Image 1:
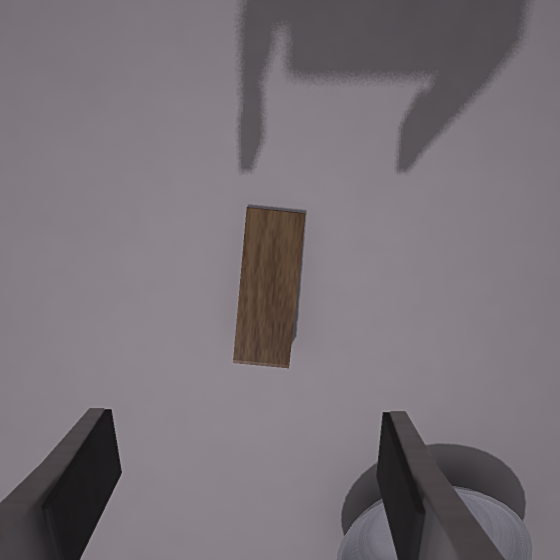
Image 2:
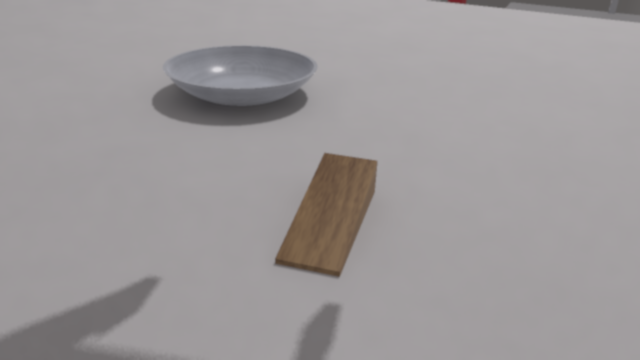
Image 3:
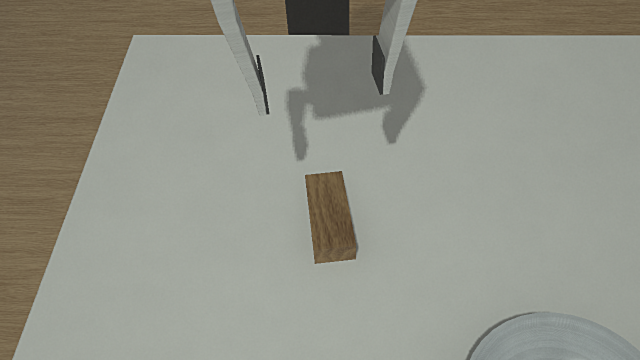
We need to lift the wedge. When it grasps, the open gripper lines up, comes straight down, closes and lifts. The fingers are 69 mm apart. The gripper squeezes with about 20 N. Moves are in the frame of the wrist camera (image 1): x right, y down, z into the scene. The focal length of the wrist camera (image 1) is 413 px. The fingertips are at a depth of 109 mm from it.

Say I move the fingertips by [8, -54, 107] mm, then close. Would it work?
No
